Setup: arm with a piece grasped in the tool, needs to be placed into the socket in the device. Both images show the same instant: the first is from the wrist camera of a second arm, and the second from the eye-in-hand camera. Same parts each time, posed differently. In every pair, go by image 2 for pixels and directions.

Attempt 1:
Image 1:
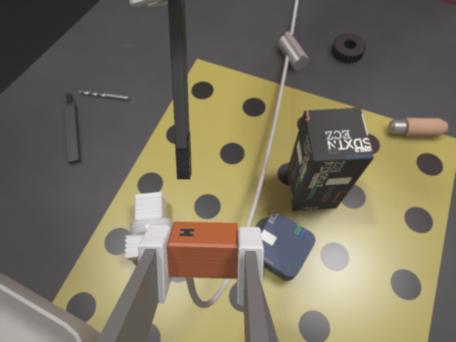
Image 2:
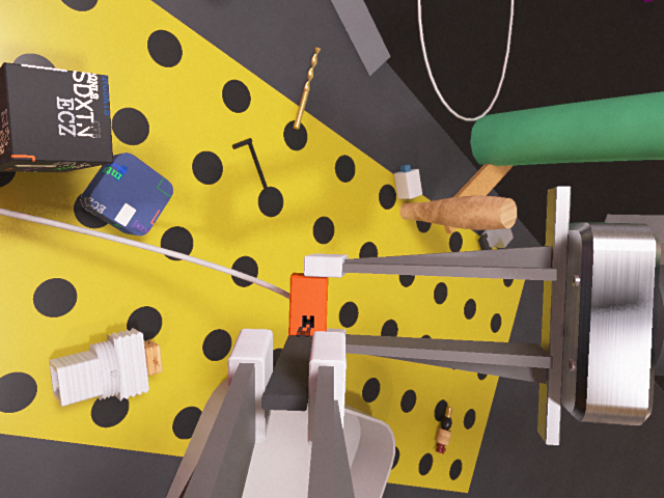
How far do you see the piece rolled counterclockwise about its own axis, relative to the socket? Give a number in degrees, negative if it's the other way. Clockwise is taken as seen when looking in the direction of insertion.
0
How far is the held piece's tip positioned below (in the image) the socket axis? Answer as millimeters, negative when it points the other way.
0
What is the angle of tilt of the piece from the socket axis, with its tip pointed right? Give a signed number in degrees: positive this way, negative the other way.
0

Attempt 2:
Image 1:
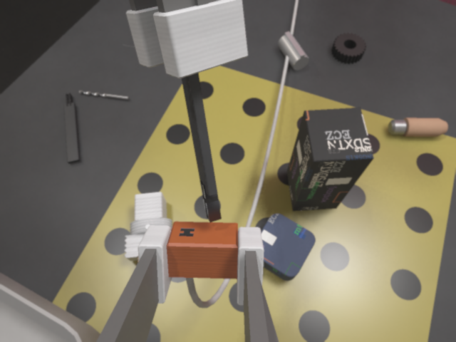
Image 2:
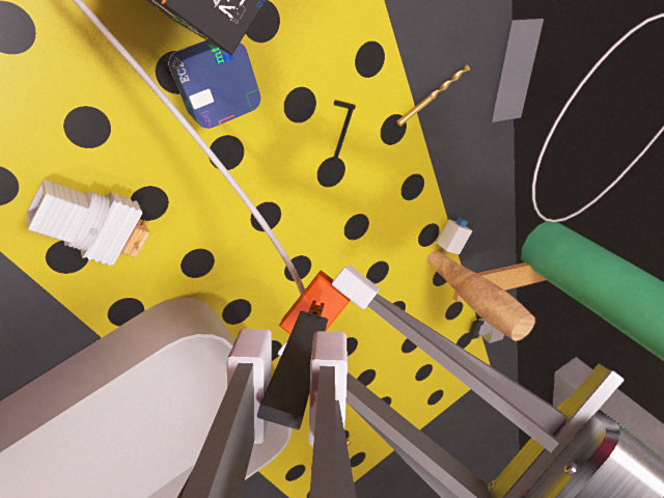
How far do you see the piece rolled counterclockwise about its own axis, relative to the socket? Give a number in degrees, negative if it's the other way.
22
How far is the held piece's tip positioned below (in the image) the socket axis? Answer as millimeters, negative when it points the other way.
-9
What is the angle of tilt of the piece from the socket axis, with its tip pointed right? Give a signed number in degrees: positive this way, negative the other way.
3

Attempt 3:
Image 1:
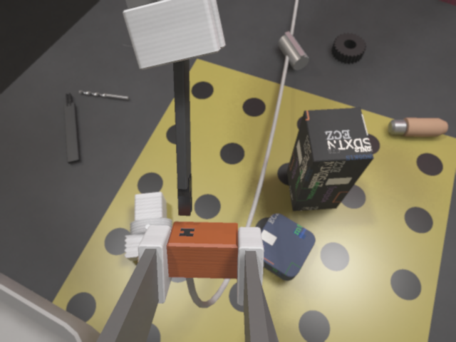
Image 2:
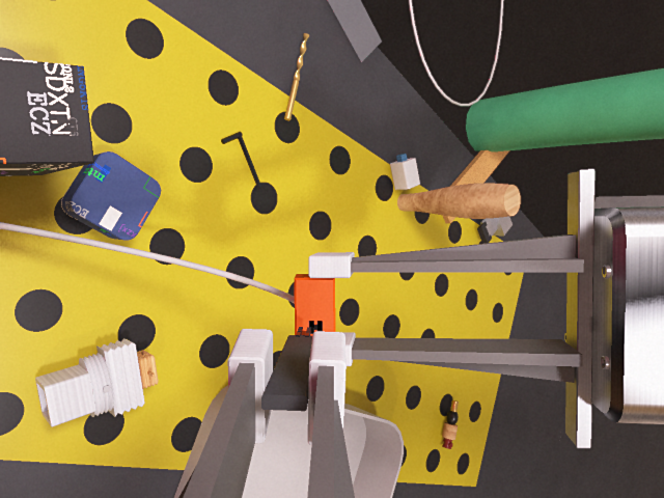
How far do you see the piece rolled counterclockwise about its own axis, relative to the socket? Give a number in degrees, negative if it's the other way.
-2
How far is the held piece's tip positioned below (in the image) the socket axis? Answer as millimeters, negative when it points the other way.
1
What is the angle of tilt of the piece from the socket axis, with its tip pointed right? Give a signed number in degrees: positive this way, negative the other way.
1

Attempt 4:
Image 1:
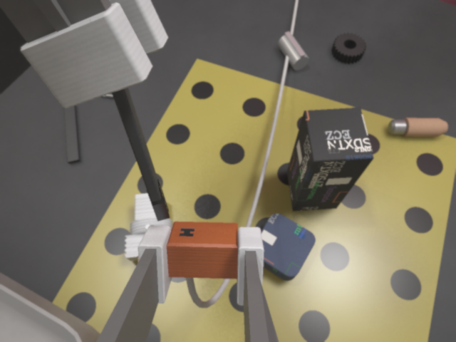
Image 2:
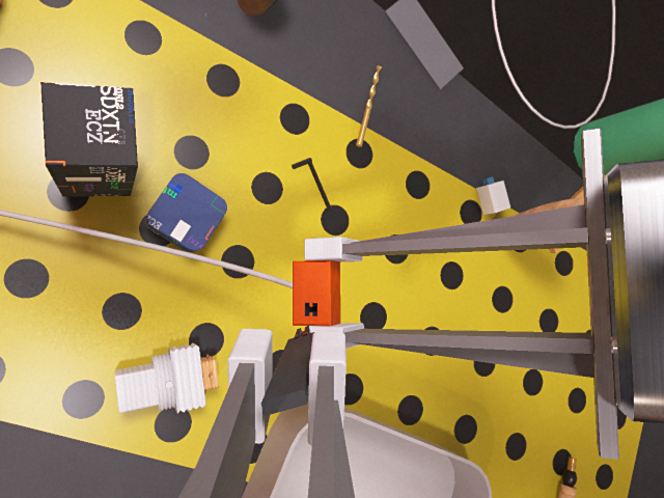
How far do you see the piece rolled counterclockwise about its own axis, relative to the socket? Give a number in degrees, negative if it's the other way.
15
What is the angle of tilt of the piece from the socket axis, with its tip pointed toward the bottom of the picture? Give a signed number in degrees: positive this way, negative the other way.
-10
